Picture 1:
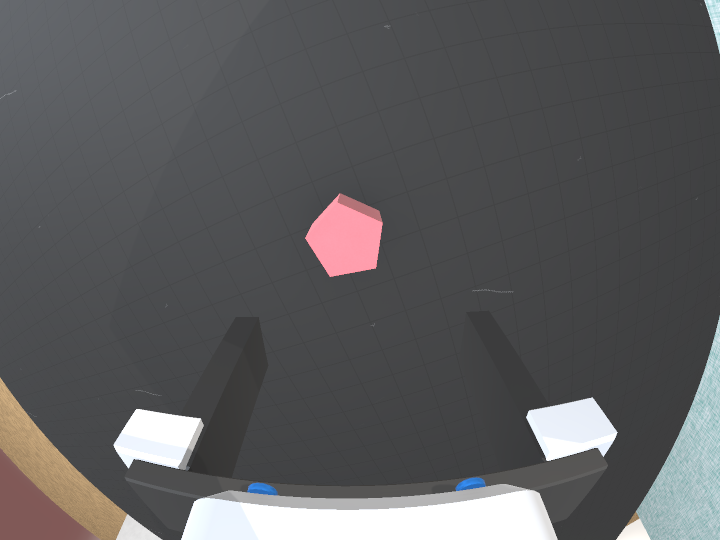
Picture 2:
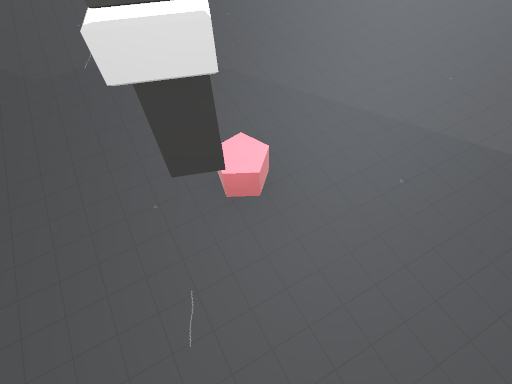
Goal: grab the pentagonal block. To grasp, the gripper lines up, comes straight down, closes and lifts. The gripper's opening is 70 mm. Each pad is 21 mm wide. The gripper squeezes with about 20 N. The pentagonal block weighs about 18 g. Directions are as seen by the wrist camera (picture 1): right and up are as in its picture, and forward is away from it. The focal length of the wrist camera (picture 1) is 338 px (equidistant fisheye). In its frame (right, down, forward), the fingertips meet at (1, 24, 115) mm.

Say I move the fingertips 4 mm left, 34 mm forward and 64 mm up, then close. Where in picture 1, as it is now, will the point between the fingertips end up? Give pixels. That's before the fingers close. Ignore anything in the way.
(353, 180)

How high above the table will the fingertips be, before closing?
15 mm

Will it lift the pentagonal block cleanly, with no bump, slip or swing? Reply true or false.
false
